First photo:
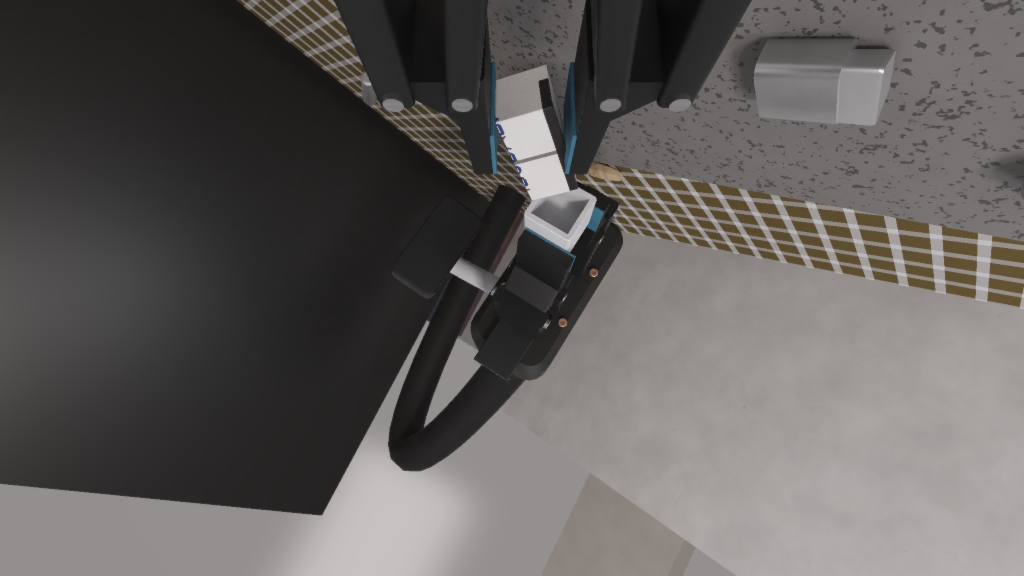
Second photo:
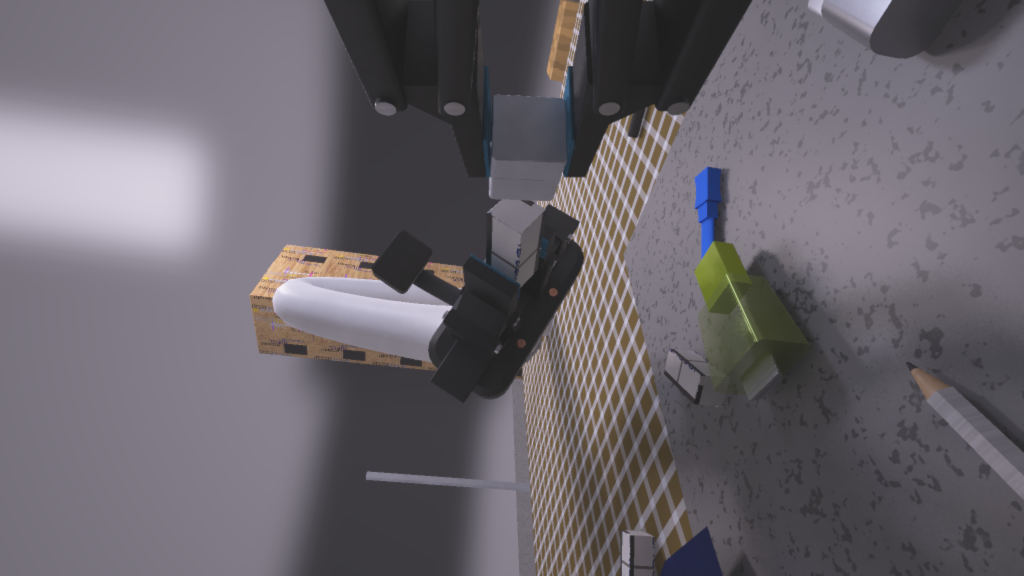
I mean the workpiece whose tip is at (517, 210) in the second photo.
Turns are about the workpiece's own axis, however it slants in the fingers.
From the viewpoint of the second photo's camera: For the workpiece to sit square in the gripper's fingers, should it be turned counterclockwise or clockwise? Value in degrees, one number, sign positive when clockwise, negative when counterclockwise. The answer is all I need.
-5.2
